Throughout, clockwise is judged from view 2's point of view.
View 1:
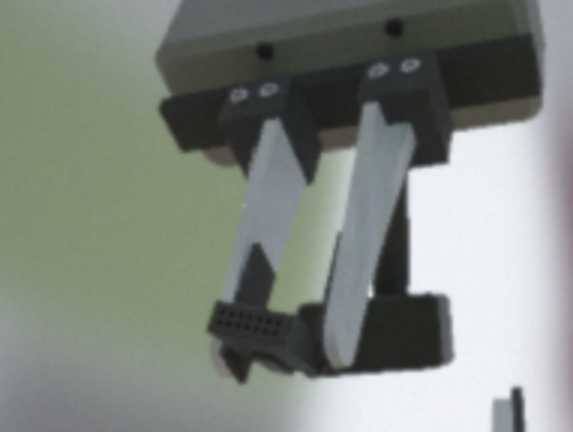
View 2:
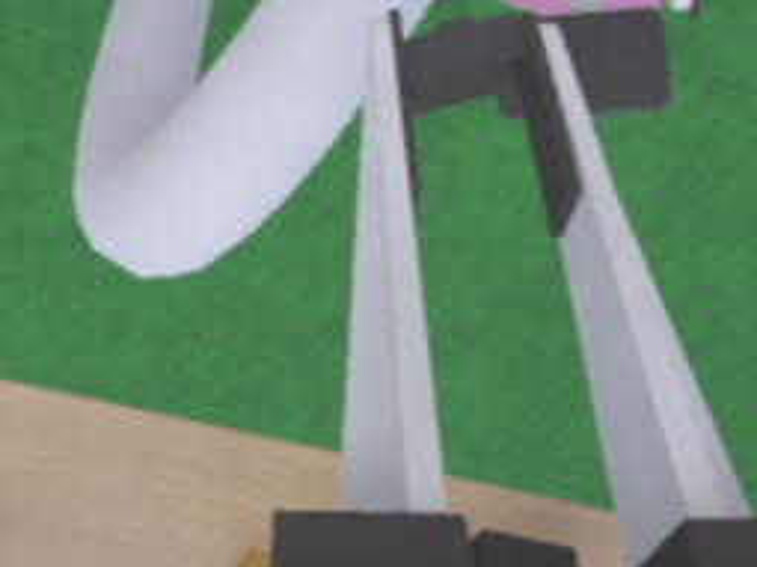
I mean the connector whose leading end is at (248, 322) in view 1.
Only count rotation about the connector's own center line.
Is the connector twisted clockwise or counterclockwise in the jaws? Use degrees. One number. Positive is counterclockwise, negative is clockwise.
+17
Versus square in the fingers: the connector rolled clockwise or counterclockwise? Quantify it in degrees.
17° counterclockwise
